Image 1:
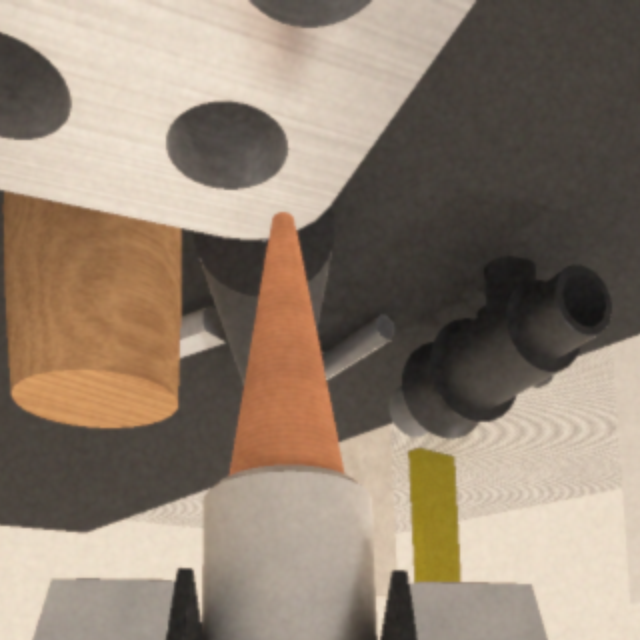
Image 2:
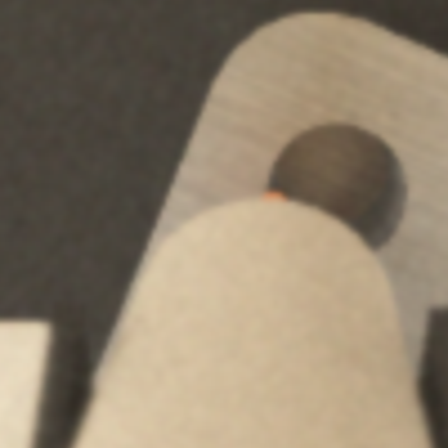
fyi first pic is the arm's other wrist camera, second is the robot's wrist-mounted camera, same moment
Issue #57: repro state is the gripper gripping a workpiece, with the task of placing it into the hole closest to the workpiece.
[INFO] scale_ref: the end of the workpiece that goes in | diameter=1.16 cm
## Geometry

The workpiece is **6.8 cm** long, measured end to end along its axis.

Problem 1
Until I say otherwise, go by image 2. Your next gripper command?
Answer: Tilt the workpiece's rear end 8° toward the top of the picture, pivoting on its tip. Shift the workpiece 5.6 mm to the right. Then guide it straight in.
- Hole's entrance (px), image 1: (227, 149)
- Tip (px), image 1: (283, 220)
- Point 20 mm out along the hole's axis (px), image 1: (232, 332)
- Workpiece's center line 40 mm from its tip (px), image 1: (288, 594)
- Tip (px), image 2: (272, 205)
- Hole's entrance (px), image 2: (336, 194)
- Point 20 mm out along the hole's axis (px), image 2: (342, 220)
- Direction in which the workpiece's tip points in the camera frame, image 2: [0.02, -0.36, 0.93]
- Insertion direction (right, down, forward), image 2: [0.03, -0.23, 0.97]
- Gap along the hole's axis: 8.1 mm
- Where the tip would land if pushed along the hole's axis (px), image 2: (275, 195)
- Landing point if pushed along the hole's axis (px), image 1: (280, 146)
